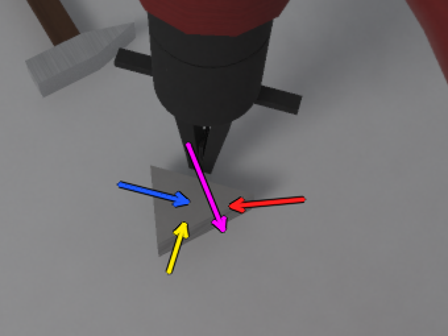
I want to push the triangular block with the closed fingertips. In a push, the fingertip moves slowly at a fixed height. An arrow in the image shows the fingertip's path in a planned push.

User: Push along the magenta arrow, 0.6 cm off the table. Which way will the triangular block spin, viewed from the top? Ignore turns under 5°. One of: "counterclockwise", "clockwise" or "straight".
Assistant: clockwise

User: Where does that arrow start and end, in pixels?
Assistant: From (188, 144) to (222, 229)
